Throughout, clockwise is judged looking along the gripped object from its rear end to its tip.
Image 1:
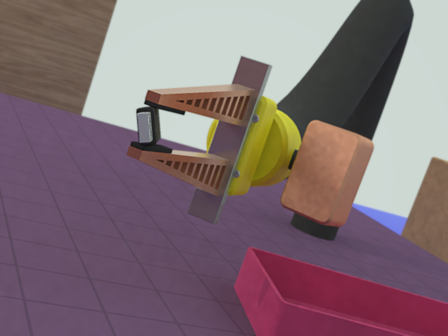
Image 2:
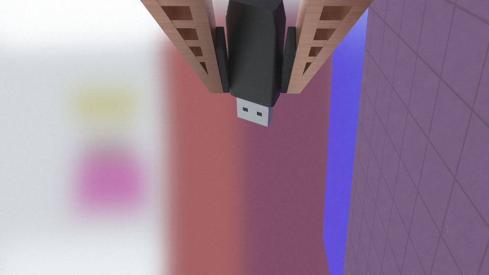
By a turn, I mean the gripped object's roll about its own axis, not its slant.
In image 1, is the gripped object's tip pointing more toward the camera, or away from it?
toward
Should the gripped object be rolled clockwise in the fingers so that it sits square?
no
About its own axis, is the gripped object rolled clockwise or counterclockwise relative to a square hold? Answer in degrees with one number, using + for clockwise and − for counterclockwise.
+23
